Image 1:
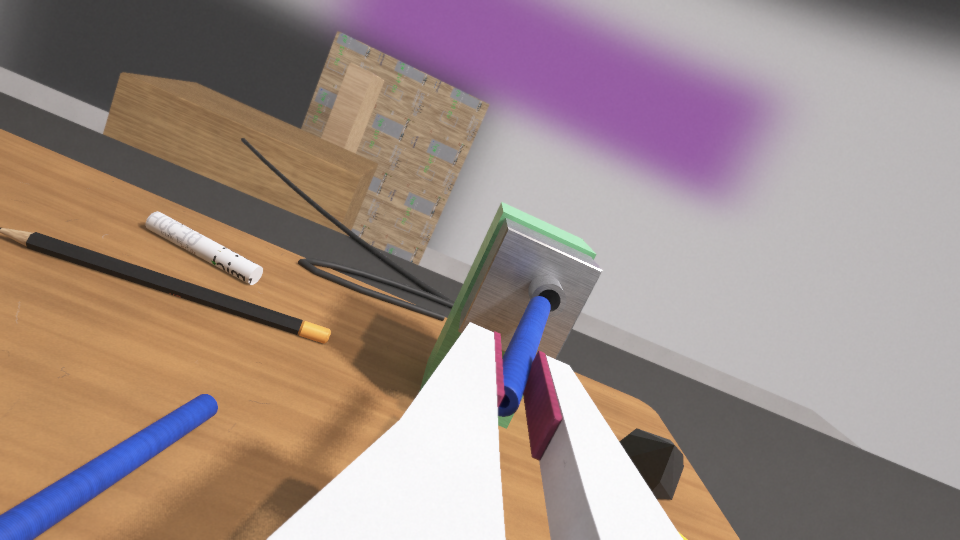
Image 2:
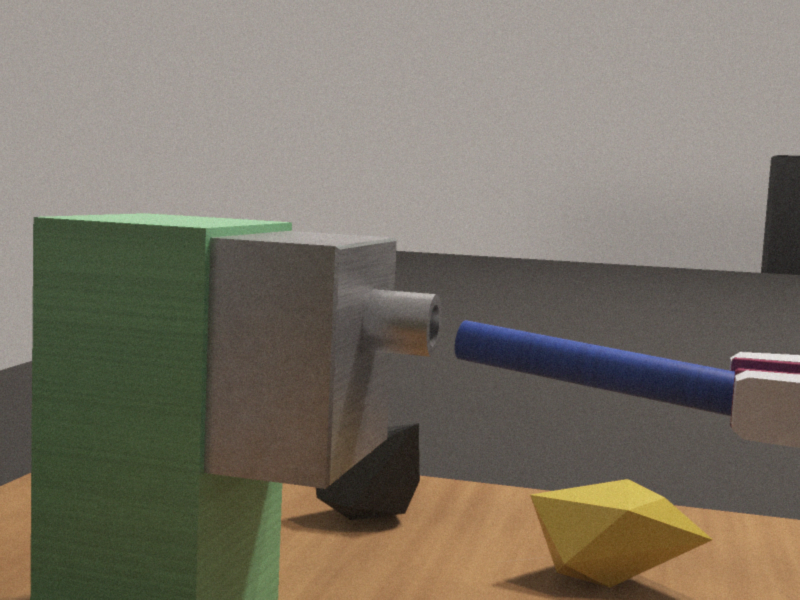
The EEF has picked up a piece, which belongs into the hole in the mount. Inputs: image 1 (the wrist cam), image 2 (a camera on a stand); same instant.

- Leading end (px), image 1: [539, 306]
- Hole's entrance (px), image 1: [548, 300]
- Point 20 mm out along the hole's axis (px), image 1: [555, 318]
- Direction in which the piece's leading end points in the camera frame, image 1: [0.20, -0.21, 0.96]
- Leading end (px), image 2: [462, 339]
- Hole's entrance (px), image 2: [434, 325]
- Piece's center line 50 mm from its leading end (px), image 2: [723, 392]
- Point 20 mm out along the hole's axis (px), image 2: [533, 334]
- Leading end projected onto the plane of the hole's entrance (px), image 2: [429, 336]
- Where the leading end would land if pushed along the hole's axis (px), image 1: [537, 301]
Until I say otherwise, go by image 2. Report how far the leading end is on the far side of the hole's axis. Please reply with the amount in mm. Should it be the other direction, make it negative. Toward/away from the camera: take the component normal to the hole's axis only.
-3
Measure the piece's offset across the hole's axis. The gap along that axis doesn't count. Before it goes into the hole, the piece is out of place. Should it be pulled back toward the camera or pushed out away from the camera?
Pushed out
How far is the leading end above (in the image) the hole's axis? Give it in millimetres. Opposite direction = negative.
-2
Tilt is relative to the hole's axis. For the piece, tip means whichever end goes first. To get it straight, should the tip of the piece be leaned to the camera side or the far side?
Lean it 10.2° to the camera side.
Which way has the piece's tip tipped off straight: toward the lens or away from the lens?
Away from the lens, by 10.2°.
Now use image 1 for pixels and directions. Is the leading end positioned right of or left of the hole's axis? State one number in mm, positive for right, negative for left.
-4
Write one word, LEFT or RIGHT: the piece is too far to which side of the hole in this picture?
LEFT
